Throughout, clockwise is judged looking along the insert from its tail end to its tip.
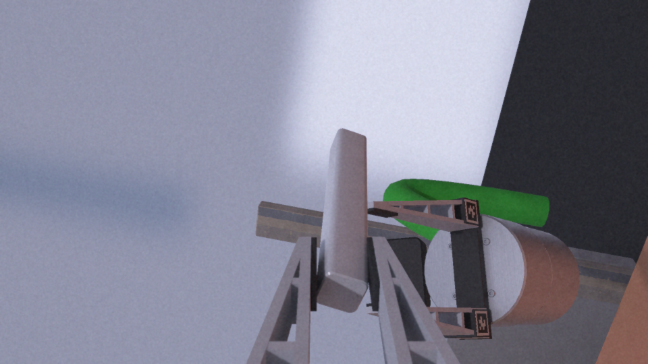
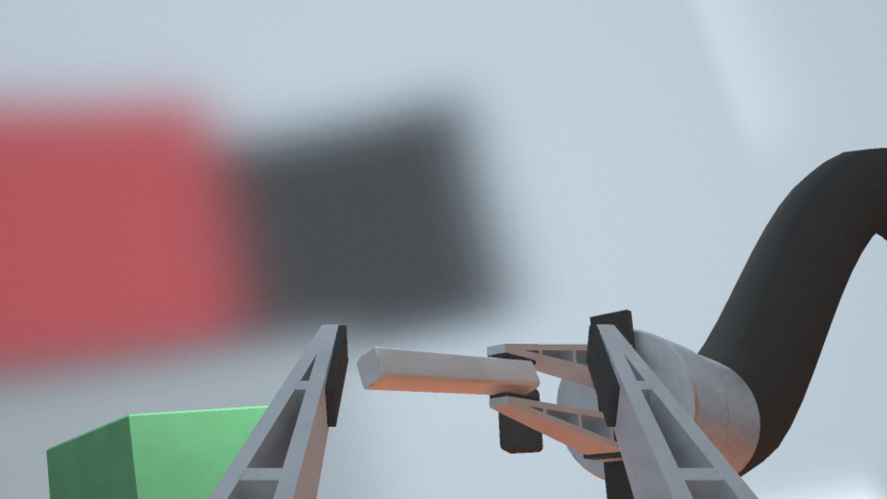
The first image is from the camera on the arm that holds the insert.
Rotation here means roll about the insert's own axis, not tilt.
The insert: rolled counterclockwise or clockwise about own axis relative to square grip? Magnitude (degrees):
Clockwise, 19°
